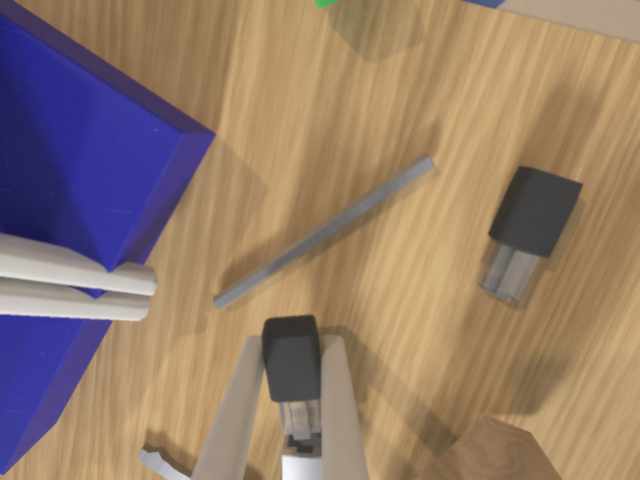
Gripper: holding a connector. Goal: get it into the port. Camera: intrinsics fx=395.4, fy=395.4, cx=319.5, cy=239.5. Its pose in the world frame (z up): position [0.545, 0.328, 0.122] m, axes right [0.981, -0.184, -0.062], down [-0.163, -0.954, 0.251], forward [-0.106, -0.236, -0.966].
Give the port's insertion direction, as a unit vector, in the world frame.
[-0.19, -0.98, 0.00]
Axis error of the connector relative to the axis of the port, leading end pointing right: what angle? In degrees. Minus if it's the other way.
6
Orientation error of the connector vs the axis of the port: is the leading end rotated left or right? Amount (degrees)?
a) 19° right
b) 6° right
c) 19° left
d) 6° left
b
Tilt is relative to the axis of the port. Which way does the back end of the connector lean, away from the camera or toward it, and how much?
Toward the camera, 6 degrees.
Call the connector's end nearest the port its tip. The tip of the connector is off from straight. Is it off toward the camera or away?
away
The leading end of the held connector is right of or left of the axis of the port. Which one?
left
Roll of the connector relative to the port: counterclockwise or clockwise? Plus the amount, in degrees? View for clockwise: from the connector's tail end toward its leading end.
4° counterclockwise
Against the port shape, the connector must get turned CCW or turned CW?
CW
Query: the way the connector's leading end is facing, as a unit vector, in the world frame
[-0.10, -0.99, -0.12]
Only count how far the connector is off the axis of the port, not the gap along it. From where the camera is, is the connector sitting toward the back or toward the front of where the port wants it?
front
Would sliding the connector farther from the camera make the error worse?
No
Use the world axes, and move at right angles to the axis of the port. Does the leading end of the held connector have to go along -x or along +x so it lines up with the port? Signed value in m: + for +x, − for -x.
0.0009
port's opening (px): (306, 439)
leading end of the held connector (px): (302, 425)
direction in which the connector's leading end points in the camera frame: [0.09, 0.93, 0.36]
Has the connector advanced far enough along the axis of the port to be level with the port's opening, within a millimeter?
no
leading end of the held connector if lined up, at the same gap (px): (306, 422)
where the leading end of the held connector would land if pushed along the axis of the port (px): (302, 443)
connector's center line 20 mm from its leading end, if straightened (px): (302, 370)
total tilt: 9°
